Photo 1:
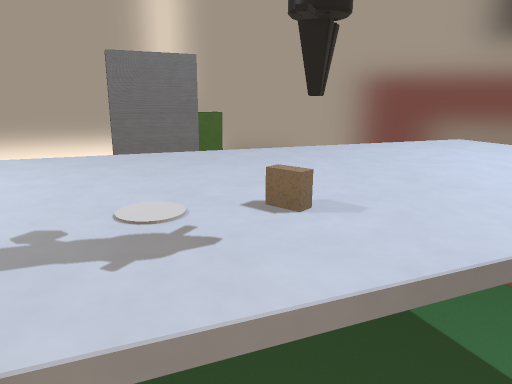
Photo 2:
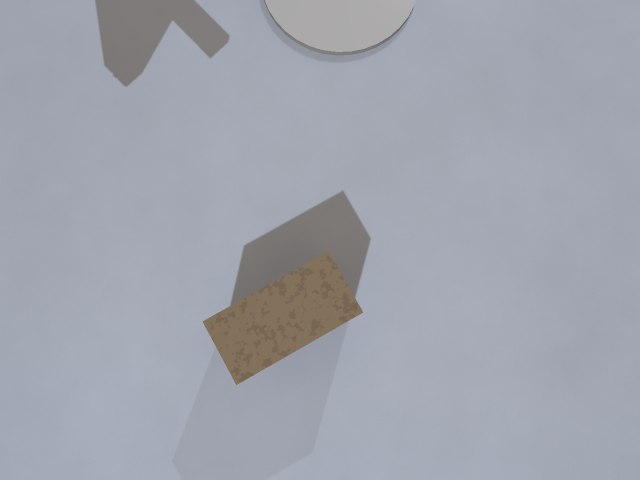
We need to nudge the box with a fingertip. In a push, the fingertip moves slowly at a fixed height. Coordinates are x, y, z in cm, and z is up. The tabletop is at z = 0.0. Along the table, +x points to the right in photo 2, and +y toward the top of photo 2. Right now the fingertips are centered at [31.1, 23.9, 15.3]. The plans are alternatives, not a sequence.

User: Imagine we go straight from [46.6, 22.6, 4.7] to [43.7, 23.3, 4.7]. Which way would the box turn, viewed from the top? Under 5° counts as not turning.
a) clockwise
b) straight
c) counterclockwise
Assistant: c

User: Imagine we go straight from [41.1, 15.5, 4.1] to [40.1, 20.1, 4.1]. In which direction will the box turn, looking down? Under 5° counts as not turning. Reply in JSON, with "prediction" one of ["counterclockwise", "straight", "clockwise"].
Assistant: {"prediction": "clockwise"}

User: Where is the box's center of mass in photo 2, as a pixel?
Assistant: [287, 312]
